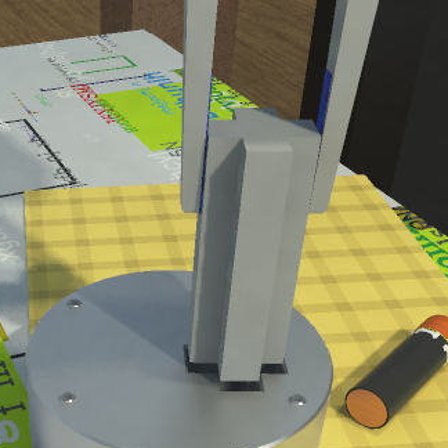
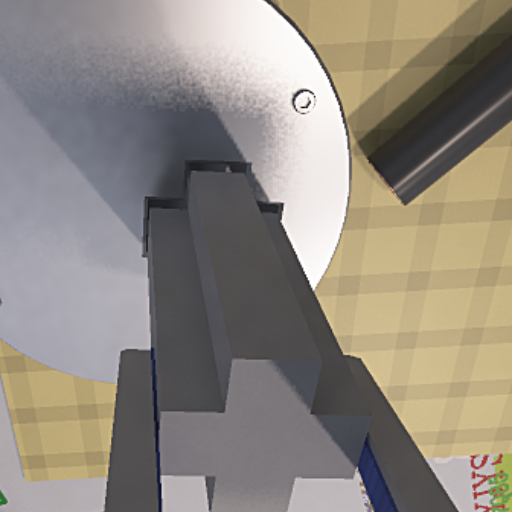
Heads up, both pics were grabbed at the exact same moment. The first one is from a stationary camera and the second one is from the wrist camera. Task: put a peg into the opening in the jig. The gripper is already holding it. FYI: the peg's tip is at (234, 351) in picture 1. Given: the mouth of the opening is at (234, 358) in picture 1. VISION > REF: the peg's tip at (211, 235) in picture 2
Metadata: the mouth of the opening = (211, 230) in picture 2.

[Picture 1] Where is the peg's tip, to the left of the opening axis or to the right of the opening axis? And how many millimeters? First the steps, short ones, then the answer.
Tip at (234, 351), opening at (234, 358)
Gap along the axis ≈ 3.2 mm
Pushed straight in, it lands at (233, 358)
Its miss has a component of 1.2 px to the left
Scale that way ≈ 2.86 px/mm
Offset = 1.2 / 2.86 = 0.4 mm
Answer: Left, 0.4 mm
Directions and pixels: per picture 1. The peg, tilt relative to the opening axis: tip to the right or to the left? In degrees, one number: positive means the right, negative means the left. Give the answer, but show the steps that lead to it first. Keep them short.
Tip at (234, 351)
50 mm back along its center line: (249, 227)
If it were straight, that would be at (249, 227)
The difference has a component of 0.3 px to the right
At about 3.2 px/mm, that's 0.3 / 3.2 = 0.1 mm
Its back end leans asin(0.1 / 50) = 0° that way
Answer: 0
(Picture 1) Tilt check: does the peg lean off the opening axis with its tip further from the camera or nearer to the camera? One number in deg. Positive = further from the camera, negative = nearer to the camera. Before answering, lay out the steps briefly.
If it were straight, the peg would be seen about 53° from end-on
It's seen about 53° from end-on
Its back end leans 53 - 53 = 0°
Answer: 0
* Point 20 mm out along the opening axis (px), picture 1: (240, 312)
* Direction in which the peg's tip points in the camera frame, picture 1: [0.01, 0.80, 0.60]
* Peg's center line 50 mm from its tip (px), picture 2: (235, 336)
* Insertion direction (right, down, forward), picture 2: [-0.03, -0.59, 0.81]
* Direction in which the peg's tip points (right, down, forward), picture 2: [-0.03, -0.59, 0.81]
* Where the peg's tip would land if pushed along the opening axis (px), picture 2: (210, 230)
